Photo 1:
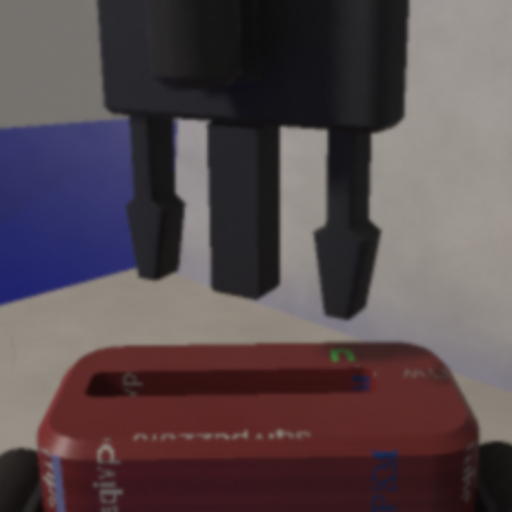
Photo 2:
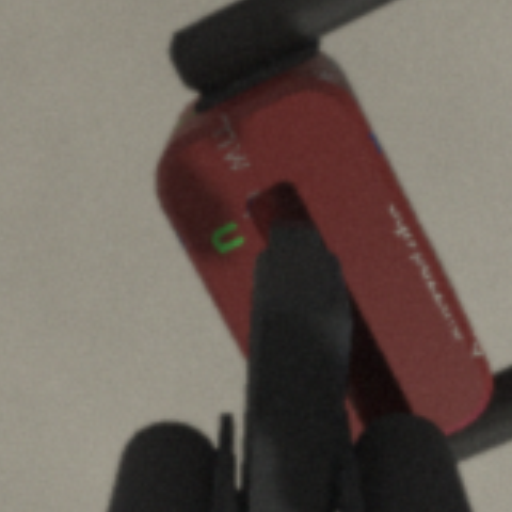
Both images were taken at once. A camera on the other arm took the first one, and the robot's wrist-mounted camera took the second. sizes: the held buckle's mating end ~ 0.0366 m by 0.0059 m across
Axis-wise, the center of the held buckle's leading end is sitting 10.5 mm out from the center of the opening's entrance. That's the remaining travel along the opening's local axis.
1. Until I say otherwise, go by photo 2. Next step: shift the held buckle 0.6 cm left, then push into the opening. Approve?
No. That move goes the wrong way. Turn the held buckle 30.9 degrees counterclockwise, as seen from its rear end. Shift the held buckle 0.6 cm right. Then push it straight in.
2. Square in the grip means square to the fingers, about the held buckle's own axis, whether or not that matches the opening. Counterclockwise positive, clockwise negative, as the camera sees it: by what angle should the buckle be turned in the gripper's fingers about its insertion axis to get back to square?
5.7°
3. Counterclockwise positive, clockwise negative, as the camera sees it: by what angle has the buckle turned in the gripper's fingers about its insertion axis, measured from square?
-5.7°
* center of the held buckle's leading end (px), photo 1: x=245, y=290
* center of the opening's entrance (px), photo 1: x=231, y=381
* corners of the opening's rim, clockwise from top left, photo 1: x=93, y=371, x=372, y=367, x=380, y=392, x=82, y=397
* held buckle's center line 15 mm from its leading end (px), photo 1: x=244, y=181
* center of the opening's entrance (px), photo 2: x=331, y=311
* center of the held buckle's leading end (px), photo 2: x=285, y=348
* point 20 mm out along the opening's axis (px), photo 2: x=339, y=371
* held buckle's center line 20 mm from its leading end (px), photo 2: x=286, y=418
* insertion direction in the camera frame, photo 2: [0.02, -0.19, 0.98]
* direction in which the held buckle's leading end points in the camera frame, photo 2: [0.02, -0.18, 0.98]
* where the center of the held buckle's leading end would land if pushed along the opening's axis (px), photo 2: x=284, y=318
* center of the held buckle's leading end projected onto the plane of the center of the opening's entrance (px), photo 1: x=247, y=362
